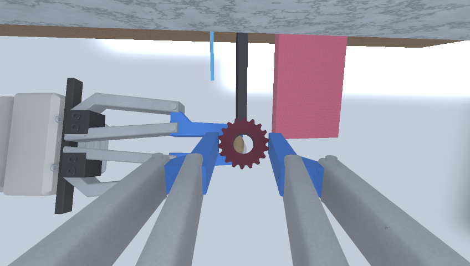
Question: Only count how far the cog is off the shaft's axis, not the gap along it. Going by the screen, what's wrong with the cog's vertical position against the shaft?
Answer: It's low
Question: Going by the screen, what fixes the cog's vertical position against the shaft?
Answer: Bring it higher
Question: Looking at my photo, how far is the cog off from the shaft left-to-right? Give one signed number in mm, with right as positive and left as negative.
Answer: +5.5 mm
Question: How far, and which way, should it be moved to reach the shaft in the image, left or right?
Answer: 5.5 mm left
